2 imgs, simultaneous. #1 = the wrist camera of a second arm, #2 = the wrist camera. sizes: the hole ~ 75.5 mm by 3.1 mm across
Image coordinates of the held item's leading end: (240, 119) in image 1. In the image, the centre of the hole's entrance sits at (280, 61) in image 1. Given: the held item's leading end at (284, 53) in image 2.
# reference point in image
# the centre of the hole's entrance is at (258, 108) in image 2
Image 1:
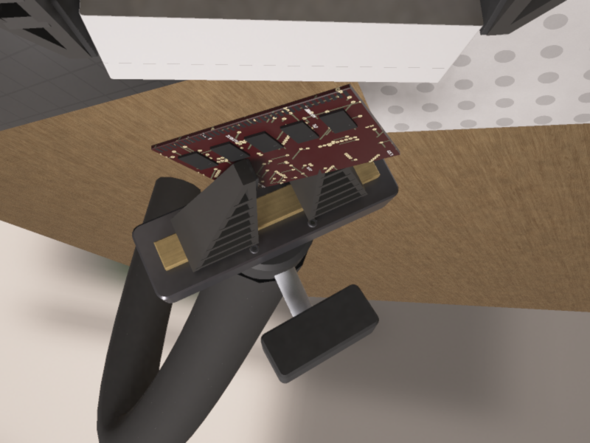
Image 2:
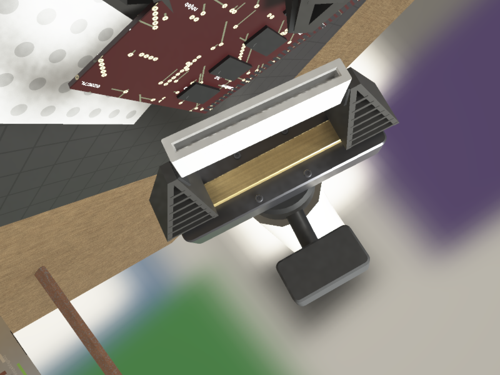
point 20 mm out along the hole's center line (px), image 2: (258, 86)
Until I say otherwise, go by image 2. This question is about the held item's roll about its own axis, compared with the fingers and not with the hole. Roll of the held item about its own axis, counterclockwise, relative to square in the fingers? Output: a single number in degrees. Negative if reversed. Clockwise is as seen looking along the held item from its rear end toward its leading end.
25
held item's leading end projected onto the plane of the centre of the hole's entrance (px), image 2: (278, 98)
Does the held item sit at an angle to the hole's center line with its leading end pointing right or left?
right
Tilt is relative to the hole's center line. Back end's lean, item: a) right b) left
b
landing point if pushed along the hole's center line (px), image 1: (241, 59)
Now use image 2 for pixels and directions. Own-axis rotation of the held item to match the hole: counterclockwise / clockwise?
counterclockwise
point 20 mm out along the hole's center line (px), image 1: (274, 98)
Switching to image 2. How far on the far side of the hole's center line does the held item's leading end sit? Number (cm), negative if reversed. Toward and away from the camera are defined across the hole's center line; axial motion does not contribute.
0.5
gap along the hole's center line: 3.5 cm
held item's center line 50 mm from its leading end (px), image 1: (305, 166)
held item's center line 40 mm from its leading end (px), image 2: (220, 16)
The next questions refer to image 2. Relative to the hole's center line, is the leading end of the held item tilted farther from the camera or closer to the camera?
farther
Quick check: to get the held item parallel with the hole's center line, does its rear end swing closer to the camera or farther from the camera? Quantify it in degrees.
farther, 19 degrees
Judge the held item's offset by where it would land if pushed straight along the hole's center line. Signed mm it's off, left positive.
-8 mm
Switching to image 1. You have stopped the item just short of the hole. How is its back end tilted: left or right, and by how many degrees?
Right, 32°
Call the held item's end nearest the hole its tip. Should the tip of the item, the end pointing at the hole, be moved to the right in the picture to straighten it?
Yes
